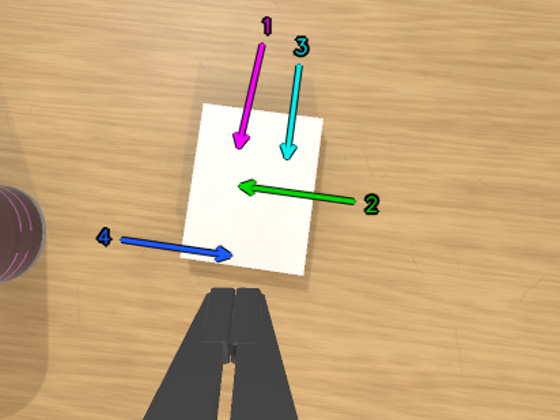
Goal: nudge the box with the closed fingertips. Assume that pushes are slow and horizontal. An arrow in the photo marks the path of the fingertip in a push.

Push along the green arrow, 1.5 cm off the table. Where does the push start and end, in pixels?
From (353, 201) to (241, 186)

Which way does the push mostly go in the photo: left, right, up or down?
left

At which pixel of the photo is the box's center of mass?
(252, 188)

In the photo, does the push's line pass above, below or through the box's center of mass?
Through it

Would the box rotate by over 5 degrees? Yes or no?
No
